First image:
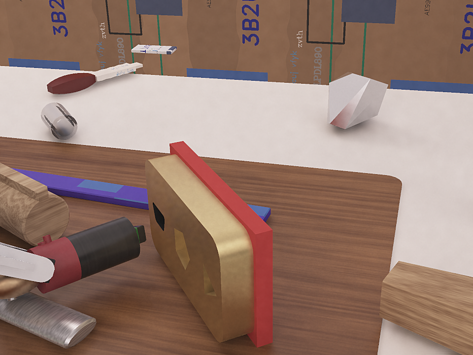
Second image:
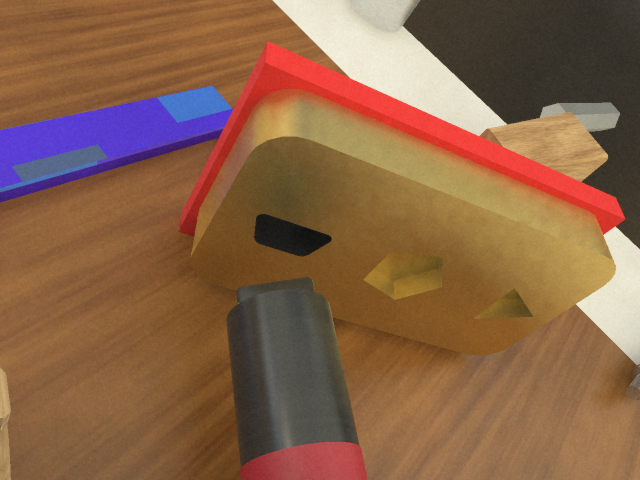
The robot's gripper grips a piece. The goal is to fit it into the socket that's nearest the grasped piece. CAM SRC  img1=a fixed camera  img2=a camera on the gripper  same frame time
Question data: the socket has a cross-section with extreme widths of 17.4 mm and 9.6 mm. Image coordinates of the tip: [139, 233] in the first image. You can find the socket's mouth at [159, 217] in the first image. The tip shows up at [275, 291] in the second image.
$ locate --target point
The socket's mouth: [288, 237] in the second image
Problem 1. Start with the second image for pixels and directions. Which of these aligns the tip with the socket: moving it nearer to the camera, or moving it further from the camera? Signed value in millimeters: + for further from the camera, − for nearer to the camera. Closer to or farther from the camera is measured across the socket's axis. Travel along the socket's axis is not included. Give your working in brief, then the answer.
The second image: tip at [275, 291], socket at [288, 237]
The first image: tip at [139, 233], socket at [159, 217]
Let g be the gap along the axis, d the offset away from the second image's camera, and s the offset to the right in the second image
s ≈ -2.3 mm
In the second image it looks 11.3 mm out along the axis: 0.77 g + 0.64 d + 0.01 s = 11.3
In the first image it looks 5.2 mm across the axis (down is positive): 0.99 d + 0.13 s = 5.2
Solving: g = 10.1 mm, d = 5.6 mm
Answer: -5.6

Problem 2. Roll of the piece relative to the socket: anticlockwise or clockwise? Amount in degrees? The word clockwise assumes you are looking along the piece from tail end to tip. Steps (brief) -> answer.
Across its tip, its midline runs from [239, 296] to [309, 285]
Matched to the socket, that would run from [242, 287] to [306, 294]
So it's rolled about 27° anticlockwise
Answer: Anticlockwise, 27°

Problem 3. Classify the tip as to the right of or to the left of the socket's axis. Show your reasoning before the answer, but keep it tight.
Tip at [275, 291], socket at [288, 237]
Gap along the axis ≈ 10.1 mm
Pushed straight in, it lands at [277, 253]
Its miss has a component of 10.6 px to the left
Scale that way ≈ 4.59 px/mm
Offset = 10.6 / 4.59 = 2.3 mm
Answer: Left

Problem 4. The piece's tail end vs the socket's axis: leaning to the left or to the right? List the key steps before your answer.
Tip at [275, 291]
30 mm back along its center line: [297, 433]
If it were straight, that would be at [267, 430]
The difference has a component of 29.7 px to the right
At about 5.56 px/mm, that's 29.7 / 5.56 = 5.3 mm
Its tail end leans asin(5.3 / 30) = 10° that way, so its tip points to the left
Answer: Right

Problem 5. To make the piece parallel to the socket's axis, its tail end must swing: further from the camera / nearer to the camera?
Nearer

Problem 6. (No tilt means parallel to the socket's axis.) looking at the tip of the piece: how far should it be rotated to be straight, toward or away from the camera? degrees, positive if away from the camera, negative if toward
+5°

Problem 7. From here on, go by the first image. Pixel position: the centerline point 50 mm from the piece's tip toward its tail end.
[39, 270]

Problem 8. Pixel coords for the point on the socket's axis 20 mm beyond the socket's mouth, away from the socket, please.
[118, 227]

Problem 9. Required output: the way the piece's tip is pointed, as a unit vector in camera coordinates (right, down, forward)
[0.81, -0.28, 0.52]

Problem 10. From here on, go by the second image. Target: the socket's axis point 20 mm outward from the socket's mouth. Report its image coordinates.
[285, 317]

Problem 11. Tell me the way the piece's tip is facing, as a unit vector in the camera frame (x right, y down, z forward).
[-0.18, -0.81, 0.55]

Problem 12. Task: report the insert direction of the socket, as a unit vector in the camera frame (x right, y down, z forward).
[-0.01, -0.77, 0.64]

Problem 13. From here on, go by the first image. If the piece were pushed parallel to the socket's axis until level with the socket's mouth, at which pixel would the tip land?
[159, 228]

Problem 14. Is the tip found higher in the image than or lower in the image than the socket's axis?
Lower

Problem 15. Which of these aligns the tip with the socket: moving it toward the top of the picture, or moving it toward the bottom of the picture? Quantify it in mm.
Up, 5.1 mm

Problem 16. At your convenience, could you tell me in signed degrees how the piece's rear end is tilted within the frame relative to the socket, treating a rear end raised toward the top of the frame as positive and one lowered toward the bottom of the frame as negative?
-6°

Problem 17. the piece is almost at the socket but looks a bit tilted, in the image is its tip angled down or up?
its tip is angled up.
